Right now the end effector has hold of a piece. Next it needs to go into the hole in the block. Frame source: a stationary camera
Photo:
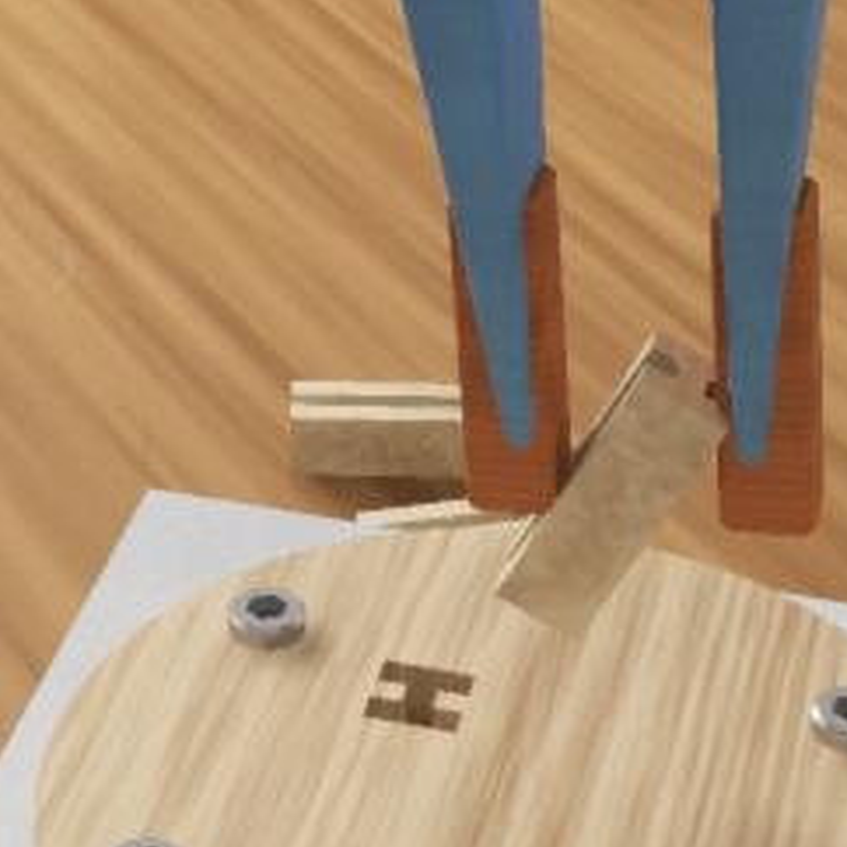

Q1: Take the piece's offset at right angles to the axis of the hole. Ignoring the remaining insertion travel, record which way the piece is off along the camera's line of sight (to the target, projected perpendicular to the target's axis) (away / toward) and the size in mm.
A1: Toward, 1.7 mm

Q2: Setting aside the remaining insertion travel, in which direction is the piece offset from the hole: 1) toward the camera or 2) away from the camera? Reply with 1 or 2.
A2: 1

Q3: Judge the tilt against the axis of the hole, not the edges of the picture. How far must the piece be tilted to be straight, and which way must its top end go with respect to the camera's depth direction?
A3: 6 degrees, top end away from the camera

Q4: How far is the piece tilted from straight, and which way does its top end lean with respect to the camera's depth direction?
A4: 6 degrees, top end toward the camera

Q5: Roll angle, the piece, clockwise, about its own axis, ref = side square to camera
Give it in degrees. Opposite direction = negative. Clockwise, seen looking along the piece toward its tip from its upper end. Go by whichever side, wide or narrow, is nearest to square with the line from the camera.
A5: -10

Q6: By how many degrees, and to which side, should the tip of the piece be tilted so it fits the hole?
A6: 25° to the right

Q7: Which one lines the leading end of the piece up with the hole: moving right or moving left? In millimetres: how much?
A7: Left, 9.7 mm

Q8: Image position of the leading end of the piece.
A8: (545, 590)

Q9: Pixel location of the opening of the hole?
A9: (419, 695)

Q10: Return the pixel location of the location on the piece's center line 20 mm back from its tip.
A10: (666, 416)

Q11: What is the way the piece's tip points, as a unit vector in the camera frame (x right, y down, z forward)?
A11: [-0.41, 0.75, 0.52]

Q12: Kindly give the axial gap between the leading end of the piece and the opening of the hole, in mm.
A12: 12.4 mm

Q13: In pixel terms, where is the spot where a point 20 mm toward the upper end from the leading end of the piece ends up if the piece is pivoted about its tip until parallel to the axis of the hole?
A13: (556, 374)

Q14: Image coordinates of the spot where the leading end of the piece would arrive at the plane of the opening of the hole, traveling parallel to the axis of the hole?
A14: (538, 716)
